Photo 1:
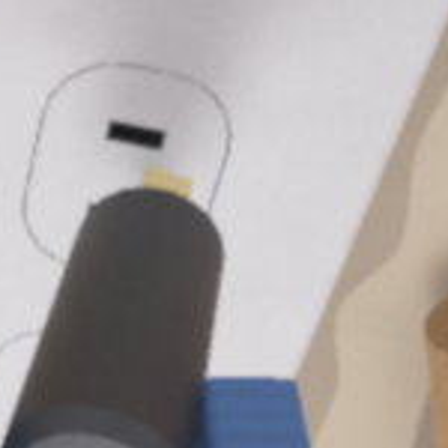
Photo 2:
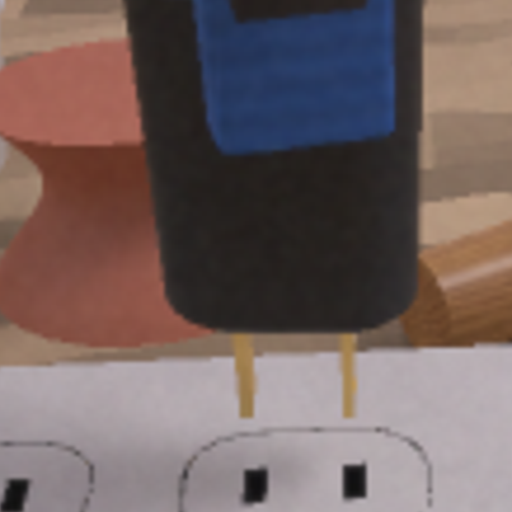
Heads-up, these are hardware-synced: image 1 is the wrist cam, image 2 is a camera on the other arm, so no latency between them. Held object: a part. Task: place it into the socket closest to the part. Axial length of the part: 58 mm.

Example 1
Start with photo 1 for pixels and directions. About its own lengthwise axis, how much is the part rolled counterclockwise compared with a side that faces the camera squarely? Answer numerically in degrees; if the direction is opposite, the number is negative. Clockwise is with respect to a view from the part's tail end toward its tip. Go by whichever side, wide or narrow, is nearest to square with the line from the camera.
-4.0

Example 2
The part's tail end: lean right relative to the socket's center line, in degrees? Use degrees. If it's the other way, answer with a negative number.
-9.4

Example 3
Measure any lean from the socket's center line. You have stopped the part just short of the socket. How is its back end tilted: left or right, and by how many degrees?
Left, 9.4°
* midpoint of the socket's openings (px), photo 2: (305, 483)
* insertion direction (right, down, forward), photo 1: [0.00, -0.61, 0.79]
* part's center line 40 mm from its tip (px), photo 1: (104, 413)

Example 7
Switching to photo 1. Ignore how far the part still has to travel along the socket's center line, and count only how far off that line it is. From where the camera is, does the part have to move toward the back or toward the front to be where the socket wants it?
front

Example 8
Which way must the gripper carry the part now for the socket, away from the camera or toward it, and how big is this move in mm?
Toward the camera, 1 mm.
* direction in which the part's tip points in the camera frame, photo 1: [0.17, -0.59, 0.79]
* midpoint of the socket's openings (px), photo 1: (124, 176)

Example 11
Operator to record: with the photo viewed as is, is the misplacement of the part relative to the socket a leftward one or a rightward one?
Rightward
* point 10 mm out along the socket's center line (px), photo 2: (299, 416)
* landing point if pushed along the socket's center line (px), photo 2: (304, 466)
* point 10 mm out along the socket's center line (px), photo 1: (125, 214)
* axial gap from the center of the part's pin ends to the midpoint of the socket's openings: 10 mm
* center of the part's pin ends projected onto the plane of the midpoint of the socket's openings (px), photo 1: (152, 181)
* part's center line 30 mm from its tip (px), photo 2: (286, 196)

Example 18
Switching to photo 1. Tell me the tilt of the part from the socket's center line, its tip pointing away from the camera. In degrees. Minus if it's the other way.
1.0
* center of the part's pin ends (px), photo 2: (299, 403)
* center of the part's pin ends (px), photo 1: (154, 217)
